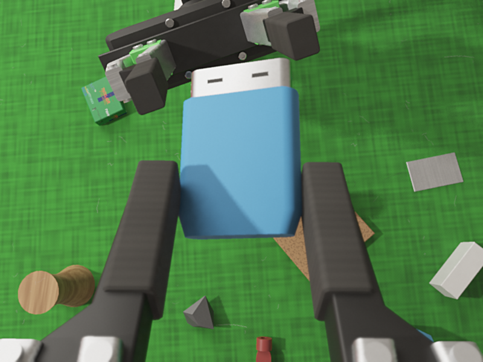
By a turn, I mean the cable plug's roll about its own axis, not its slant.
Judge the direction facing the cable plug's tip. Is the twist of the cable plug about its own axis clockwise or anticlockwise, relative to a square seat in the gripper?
Clockwise
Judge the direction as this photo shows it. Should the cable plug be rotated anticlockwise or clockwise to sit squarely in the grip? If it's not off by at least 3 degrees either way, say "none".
Clockwise
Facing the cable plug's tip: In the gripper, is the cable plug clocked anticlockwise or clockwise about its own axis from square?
Clockwise
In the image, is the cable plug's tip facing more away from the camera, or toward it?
Away
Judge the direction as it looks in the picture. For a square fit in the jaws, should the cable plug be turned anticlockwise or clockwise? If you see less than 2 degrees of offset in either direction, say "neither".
Clockwise
